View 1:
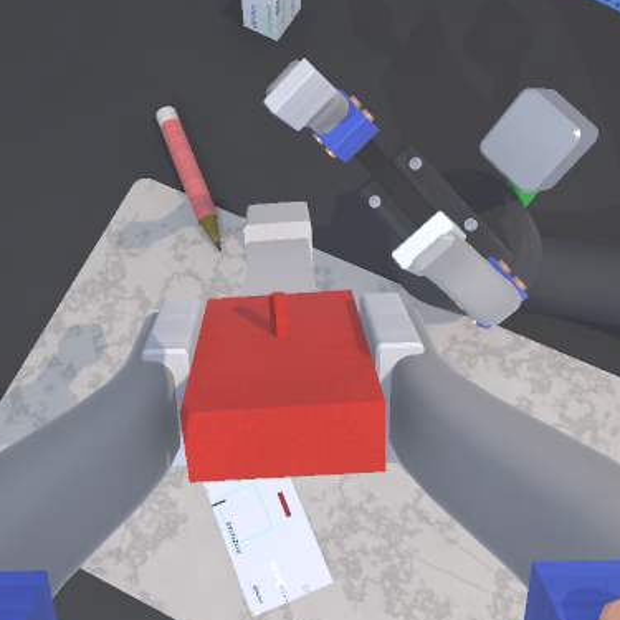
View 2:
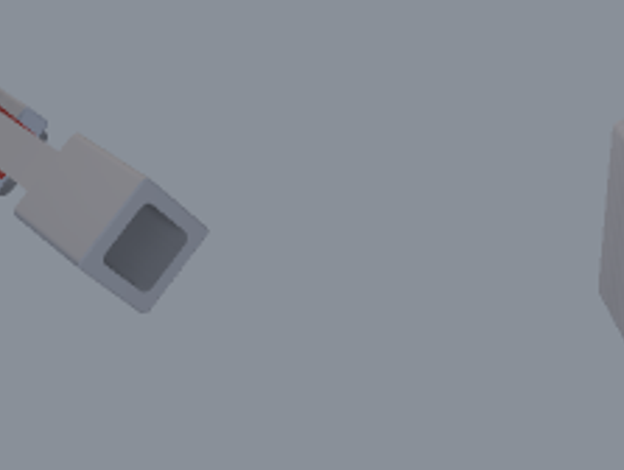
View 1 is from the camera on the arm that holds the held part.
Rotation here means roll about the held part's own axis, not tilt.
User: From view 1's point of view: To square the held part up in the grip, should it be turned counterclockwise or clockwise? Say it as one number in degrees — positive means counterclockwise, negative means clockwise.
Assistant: -2
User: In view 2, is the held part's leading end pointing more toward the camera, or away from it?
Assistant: toward
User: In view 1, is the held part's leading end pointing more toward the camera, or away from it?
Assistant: away
